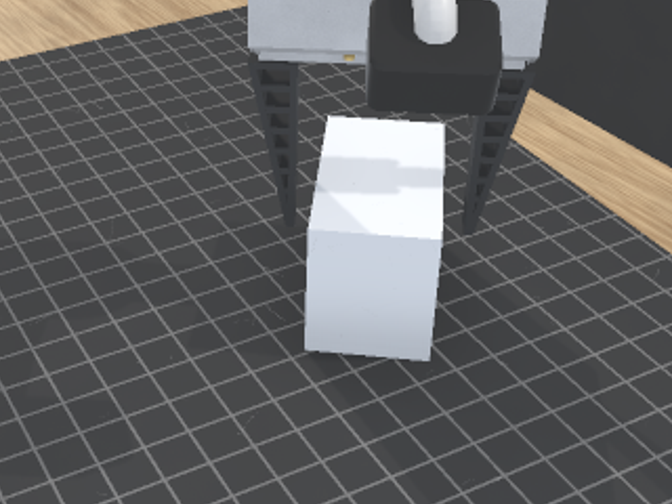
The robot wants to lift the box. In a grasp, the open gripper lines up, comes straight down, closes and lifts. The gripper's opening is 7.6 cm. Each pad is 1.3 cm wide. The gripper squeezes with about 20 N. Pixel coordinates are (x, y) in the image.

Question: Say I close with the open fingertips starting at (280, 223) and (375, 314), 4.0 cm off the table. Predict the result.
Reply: It slips out as the fingers close.
